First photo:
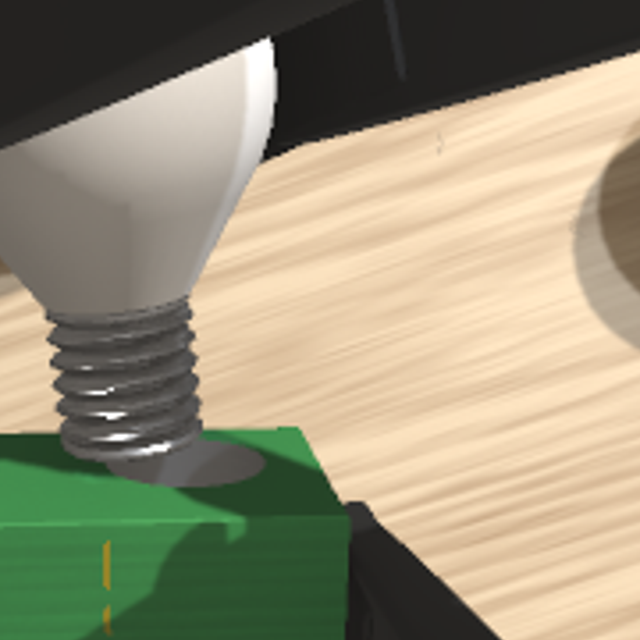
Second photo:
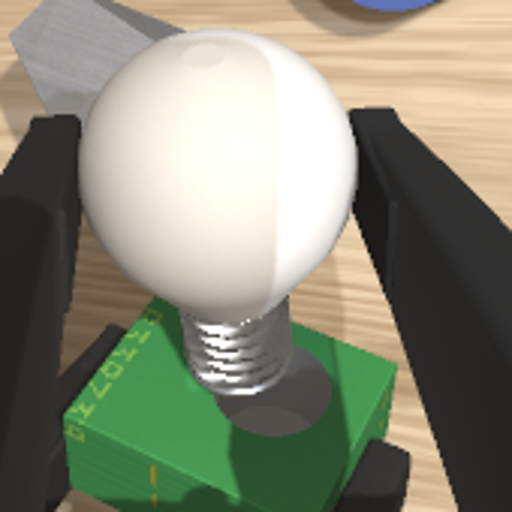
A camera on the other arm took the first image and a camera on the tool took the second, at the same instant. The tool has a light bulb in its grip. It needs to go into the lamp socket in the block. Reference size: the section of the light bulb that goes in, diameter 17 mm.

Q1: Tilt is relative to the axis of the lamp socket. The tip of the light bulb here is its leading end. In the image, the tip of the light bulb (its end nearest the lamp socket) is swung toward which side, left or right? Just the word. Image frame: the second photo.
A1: right

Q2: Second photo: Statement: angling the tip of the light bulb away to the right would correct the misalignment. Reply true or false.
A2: false

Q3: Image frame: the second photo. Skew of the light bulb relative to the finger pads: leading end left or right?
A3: right

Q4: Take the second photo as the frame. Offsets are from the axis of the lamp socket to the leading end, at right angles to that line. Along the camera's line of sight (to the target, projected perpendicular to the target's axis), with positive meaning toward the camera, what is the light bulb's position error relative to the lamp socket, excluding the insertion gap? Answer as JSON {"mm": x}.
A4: {"mm": -3.4}

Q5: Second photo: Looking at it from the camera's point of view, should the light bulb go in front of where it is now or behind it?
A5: front

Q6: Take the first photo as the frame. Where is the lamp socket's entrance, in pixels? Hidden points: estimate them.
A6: (185, 461)

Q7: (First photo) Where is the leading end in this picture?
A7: (132, 439)

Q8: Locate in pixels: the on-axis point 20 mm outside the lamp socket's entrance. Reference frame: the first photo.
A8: (186, 289)

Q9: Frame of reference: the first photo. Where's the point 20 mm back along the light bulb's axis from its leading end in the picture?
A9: (113, 267)

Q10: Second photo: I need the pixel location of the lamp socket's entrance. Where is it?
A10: (271, 386)

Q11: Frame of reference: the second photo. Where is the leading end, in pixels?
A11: (240, 356)

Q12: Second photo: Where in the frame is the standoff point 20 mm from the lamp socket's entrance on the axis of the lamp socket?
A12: (277, 298)

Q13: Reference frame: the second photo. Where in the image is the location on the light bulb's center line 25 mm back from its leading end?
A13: (226, 241)

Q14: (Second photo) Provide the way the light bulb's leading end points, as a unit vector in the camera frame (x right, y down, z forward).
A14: [0.09, 0.79, 0.61]

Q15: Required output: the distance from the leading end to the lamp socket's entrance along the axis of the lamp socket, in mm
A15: 2.6 mm

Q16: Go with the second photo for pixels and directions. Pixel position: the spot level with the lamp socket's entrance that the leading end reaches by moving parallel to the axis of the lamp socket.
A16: (239, 367)

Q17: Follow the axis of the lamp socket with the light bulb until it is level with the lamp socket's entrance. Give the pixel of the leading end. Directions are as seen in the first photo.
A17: (132, 460)
